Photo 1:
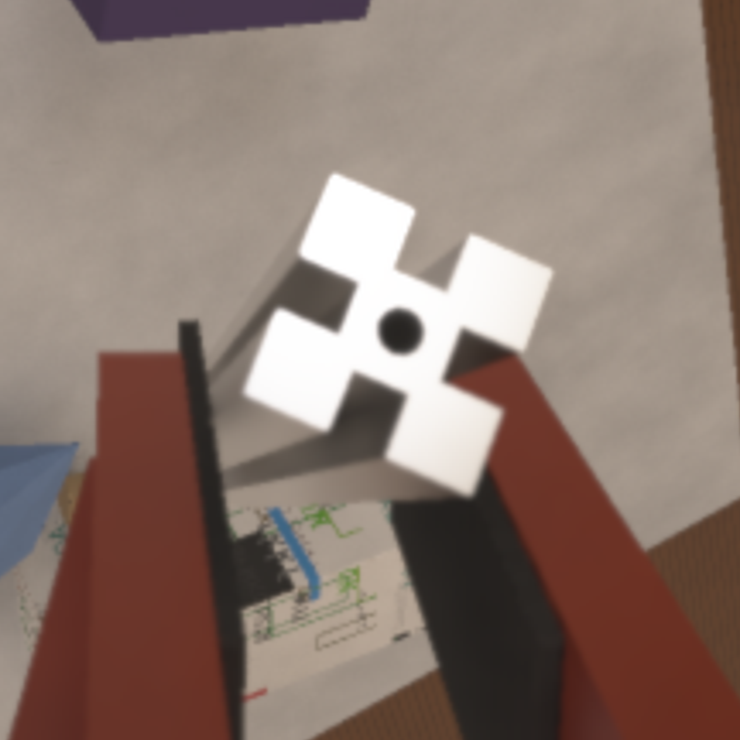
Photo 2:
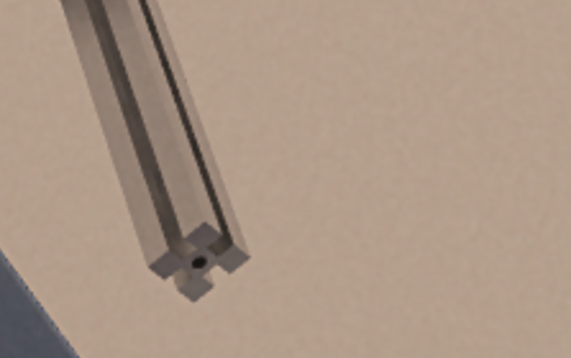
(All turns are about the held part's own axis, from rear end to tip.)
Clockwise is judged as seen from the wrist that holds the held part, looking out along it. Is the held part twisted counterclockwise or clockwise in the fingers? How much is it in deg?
clockwise, 24°

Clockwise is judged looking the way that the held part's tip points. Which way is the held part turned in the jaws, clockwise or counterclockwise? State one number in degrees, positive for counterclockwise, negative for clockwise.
-24
